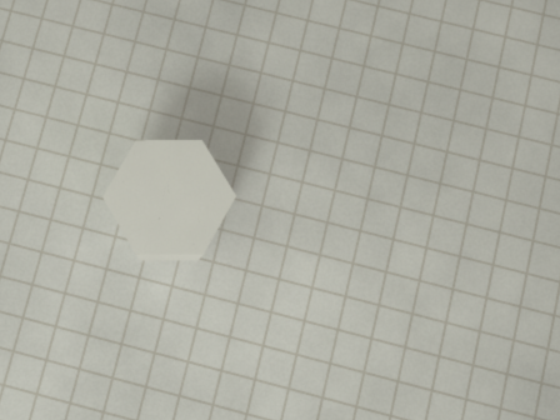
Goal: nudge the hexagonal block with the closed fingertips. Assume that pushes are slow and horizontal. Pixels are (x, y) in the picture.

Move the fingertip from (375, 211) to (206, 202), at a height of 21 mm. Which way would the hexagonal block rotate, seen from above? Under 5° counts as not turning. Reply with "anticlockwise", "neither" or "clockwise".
neither

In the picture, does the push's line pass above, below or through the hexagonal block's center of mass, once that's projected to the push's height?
Through it

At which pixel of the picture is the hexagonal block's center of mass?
(169, 204)

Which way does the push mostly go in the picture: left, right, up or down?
left
